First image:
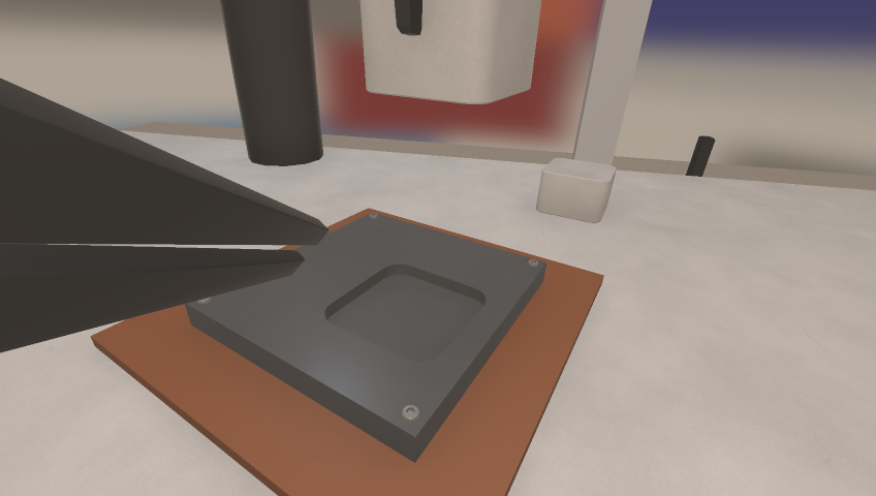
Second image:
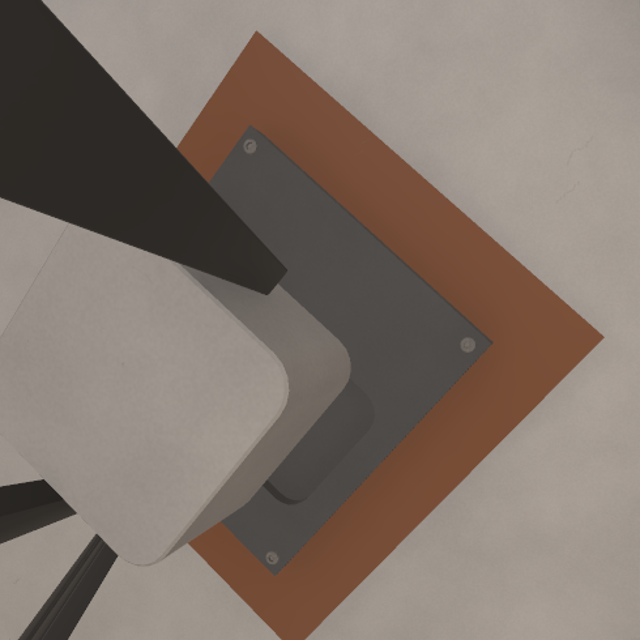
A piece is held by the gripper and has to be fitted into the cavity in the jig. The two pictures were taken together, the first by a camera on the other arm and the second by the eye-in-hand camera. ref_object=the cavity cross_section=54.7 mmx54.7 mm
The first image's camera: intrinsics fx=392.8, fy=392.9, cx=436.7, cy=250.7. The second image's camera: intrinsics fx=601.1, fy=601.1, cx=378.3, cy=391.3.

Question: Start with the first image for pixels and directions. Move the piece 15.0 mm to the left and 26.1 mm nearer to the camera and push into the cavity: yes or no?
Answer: No. Swing the piece's tail end 2 degrees further from the camera, pivoting on its leading end. Then make that move, and slide it straight in.
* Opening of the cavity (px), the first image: [408, 304]
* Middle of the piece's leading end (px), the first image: [451, 89]
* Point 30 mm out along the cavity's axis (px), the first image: [408, 241]
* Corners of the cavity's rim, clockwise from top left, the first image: [314, 314], [395, 260], [493, 294], [428, 369]
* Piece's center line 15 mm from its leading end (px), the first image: [452, 46]
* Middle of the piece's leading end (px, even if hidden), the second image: [216, 370]
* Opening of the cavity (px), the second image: [284, 414]
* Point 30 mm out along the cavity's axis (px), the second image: [247, 427]
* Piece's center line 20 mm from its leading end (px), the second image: [162, 382]
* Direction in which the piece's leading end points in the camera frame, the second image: [0.27, -0.14, 0.95]
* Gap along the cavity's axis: 83.0 mm
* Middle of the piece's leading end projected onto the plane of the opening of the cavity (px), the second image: [333, 352]
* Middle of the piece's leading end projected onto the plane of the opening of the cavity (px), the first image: [442, 273]
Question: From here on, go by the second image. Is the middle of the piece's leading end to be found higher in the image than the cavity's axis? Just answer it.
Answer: Yes
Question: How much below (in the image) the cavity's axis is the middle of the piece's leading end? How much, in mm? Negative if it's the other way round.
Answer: -16.9
